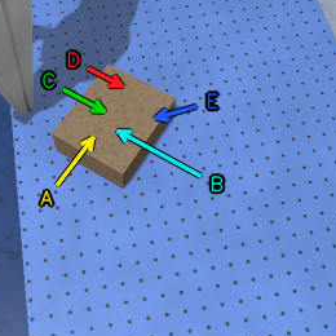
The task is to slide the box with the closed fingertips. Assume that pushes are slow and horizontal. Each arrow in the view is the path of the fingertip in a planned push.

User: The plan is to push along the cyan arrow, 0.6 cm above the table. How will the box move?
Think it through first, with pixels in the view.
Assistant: The push goes from (199, 175) to (118, 131).
In the view, it goes mostly left.
The center of mass is at (115, 124). Projected to the push's height, it's at (115, 129).
The push's line passes through the center of mass.
Pushing left, through the center of mass, slides it with almost no turn.
Answer: It slides along with almost no turn.
